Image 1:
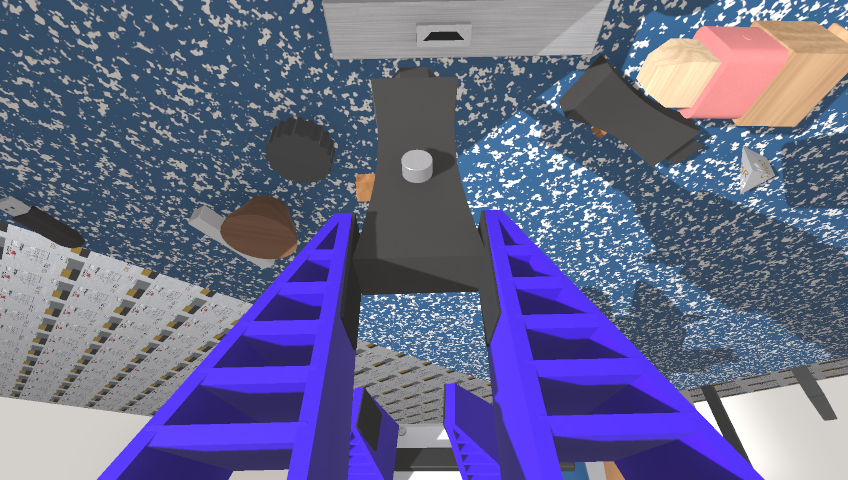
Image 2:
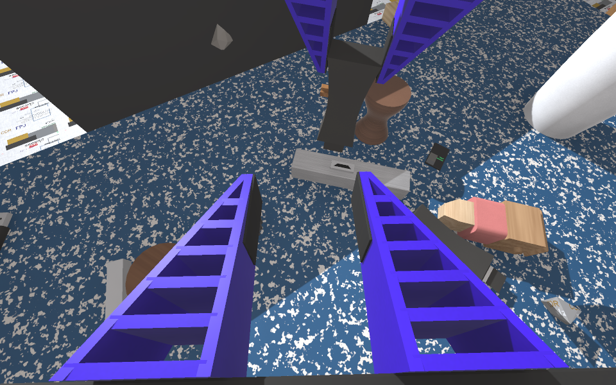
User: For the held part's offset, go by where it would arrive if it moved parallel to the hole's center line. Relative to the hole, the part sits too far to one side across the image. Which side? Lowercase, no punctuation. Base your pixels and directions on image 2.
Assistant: left
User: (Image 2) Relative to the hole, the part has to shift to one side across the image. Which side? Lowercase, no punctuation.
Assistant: right
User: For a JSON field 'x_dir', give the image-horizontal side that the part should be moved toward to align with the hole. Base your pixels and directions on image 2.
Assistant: right
